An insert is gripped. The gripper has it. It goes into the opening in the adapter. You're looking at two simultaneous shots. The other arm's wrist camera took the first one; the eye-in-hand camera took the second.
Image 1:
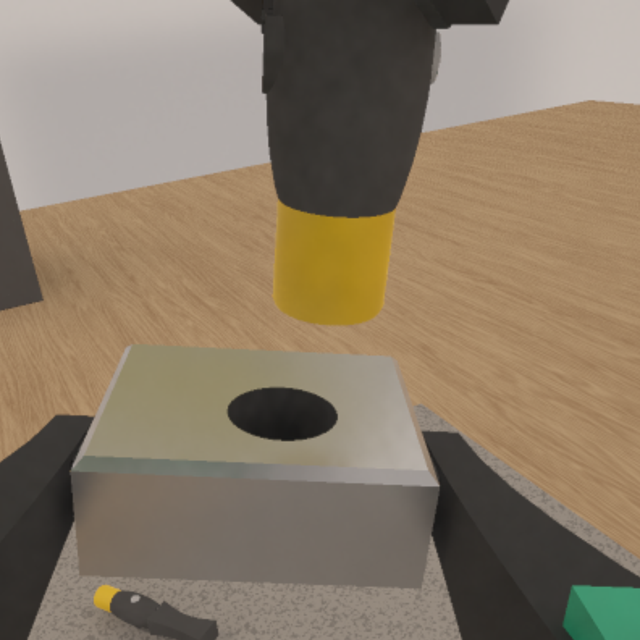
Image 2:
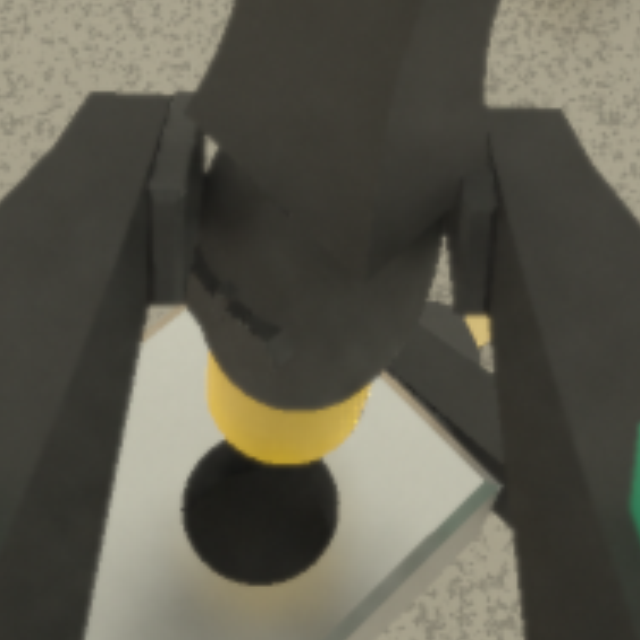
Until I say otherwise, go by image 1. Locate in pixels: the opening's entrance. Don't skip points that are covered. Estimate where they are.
(282, 412)
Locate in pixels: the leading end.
(327, 303)
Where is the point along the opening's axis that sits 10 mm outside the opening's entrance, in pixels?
(287, 338)
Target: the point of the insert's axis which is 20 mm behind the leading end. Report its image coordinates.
(343, 131)
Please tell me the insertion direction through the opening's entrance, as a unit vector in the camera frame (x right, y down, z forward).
[-0.06, 0.89, 0.45]
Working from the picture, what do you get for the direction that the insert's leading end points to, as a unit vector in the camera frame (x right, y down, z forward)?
[-0.06, 0.87, 0.49]
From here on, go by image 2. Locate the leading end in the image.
(285, 388)
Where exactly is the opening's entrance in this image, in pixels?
(260, 505)
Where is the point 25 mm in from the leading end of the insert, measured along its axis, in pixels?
(313, 257)
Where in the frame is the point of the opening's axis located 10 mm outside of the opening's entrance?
(265, 465)
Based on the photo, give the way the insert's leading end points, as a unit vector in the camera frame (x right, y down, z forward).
[-0.14, 0.56, 0.82]
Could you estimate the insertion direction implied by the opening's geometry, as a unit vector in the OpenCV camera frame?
[-0.11, 0.58, 0.81]
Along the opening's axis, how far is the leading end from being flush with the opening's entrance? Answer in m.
0.0136 m
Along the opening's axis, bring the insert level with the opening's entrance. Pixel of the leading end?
(278, 447)
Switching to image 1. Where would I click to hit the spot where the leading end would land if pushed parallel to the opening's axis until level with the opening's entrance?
(318, 403)
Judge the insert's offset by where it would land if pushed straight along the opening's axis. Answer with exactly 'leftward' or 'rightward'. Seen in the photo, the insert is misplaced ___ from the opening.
rightward
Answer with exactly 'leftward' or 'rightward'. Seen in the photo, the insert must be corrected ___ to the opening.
leftward
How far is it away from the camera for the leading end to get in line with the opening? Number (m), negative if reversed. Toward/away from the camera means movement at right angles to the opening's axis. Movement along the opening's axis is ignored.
-0.0032
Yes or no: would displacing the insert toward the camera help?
Yes
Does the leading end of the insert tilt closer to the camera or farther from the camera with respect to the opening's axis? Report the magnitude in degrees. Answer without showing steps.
2 degrees farther
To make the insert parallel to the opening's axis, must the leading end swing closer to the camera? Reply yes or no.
yes
